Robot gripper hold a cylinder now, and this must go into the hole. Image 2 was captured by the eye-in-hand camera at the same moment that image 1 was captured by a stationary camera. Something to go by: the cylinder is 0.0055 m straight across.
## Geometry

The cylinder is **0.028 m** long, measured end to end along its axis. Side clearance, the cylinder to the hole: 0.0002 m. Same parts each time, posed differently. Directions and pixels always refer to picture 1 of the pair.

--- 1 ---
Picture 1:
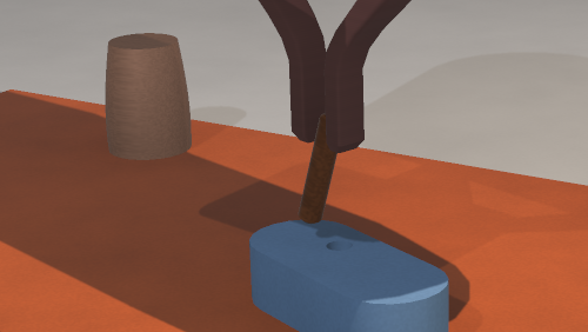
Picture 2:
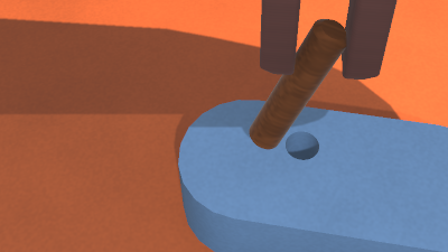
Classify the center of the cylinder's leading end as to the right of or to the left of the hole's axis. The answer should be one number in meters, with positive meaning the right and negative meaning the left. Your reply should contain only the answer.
-0.007

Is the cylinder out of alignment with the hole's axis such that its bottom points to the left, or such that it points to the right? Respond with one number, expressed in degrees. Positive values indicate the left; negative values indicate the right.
12

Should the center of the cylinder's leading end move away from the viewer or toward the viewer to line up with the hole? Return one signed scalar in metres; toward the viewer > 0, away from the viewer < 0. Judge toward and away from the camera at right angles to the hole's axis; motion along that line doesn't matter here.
0.004

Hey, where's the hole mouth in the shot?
(339, 245)

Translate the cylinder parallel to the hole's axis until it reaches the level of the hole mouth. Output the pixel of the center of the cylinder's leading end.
(310, 240)

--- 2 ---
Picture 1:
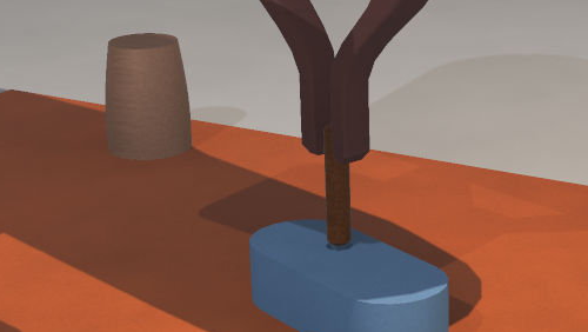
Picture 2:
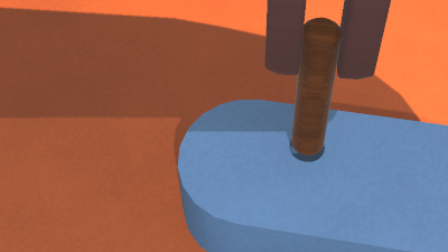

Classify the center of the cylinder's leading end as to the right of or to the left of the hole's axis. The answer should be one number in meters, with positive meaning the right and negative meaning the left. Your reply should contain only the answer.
0.000

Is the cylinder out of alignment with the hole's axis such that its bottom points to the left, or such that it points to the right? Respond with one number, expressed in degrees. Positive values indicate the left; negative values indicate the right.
0

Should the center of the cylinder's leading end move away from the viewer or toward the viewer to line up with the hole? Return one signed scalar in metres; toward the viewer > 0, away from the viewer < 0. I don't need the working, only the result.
0.000

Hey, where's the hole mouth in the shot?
(339, 245)

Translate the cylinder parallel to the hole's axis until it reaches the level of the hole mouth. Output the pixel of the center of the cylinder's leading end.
(339, 245)

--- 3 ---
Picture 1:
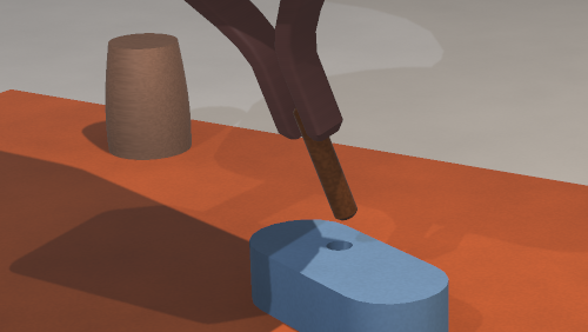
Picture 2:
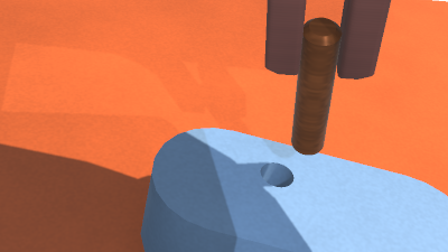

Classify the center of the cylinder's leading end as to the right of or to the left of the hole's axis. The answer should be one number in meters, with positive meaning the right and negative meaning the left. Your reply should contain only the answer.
0.002

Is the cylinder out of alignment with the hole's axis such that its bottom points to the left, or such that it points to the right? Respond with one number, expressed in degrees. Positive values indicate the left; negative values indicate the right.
-19

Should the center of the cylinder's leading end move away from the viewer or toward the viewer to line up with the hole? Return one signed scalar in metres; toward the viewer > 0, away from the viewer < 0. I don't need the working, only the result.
-0.003

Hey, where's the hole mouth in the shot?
(339, 245)

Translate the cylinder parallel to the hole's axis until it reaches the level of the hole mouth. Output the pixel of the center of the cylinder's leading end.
(348, 249)
